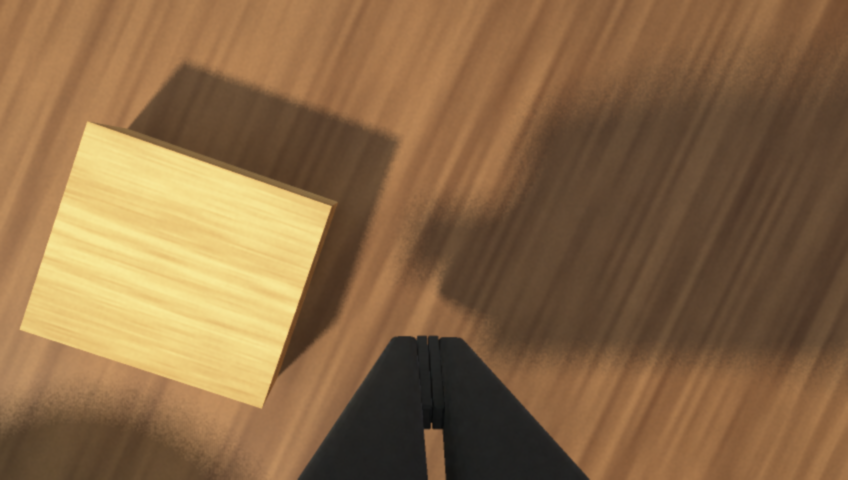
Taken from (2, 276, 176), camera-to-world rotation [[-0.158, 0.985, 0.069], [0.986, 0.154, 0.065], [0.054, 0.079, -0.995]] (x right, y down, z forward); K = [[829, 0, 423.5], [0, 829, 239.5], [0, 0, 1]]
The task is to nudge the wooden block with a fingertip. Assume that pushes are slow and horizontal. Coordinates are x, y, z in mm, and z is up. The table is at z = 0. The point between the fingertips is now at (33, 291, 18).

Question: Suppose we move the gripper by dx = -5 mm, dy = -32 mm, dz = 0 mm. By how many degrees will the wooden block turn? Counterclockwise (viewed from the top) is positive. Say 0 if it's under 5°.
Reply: 0
